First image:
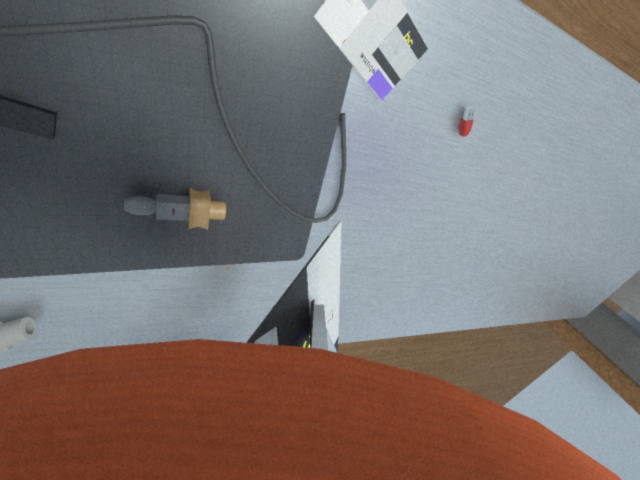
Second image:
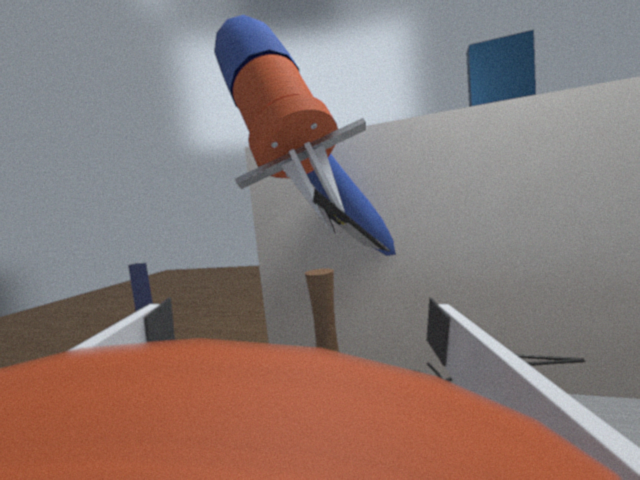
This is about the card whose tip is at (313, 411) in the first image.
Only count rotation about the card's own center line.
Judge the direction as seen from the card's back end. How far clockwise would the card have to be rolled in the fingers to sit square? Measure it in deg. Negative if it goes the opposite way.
-25
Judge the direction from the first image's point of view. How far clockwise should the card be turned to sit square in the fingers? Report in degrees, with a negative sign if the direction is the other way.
-25
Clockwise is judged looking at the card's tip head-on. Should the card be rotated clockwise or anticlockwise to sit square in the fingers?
clockwise
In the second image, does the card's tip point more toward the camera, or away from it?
toward
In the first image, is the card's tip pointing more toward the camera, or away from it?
away
